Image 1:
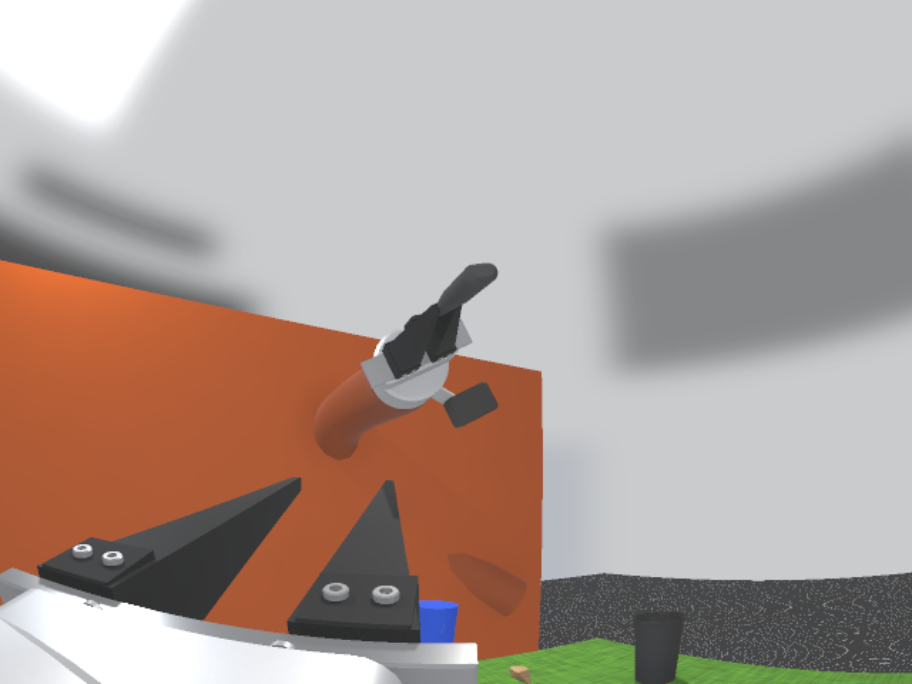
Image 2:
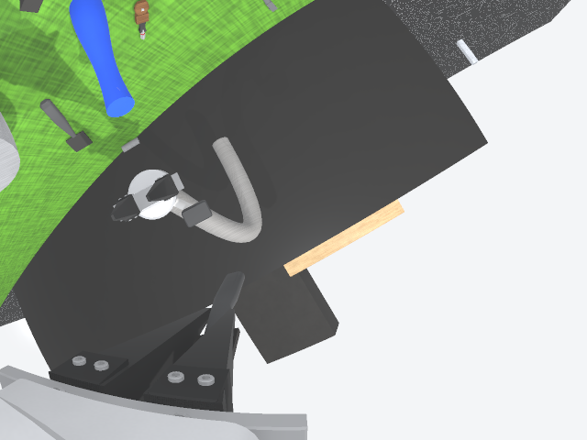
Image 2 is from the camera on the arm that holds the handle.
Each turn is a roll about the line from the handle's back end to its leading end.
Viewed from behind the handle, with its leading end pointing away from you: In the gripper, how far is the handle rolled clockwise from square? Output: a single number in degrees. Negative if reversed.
-14
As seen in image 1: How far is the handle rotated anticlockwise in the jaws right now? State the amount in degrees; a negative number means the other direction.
-14
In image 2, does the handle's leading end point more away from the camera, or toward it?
away
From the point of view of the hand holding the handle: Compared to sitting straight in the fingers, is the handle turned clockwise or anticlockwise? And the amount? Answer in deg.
anticlockwise, 14°
